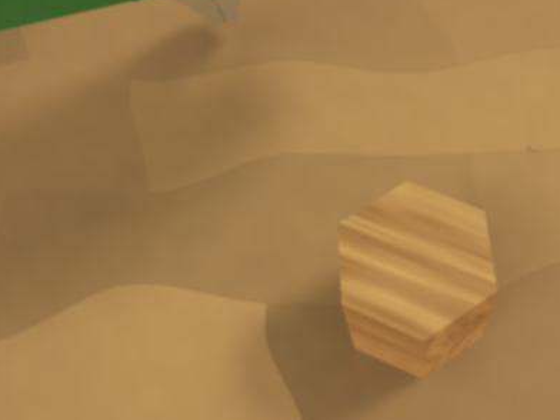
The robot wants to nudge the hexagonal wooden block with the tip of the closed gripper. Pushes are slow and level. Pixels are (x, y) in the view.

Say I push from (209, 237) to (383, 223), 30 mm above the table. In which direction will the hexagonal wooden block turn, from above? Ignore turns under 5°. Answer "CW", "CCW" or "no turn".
CW
